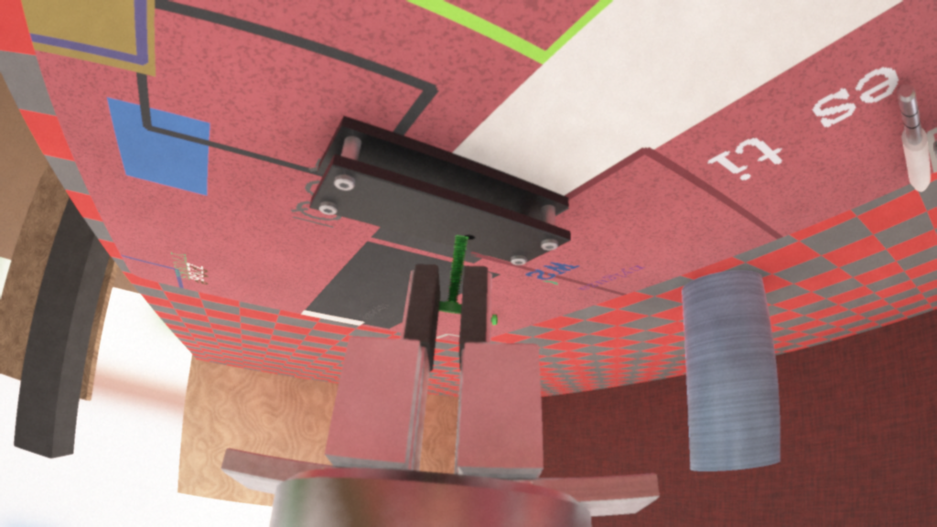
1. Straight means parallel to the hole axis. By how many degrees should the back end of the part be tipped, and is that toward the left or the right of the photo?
5°, toward the right.

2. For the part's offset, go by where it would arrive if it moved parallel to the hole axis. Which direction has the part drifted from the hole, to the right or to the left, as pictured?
It has drifted to the left.

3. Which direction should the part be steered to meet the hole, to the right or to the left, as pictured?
It should be steered to the right.

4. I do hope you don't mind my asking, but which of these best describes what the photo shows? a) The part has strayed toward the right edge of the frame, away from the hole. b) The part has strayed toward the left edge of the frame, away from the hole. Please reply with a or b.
b

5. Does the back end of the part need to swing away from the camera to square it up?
No

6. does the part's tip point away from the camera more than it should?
no

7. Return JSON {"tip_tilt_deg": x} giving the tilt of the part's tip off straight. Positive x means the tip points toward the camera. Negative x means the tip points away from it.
{"tip_tilt_deg": 16}

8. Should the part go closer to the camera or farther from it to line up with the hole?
Farther

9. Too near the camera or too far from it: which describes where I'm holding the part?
Too near the camera.
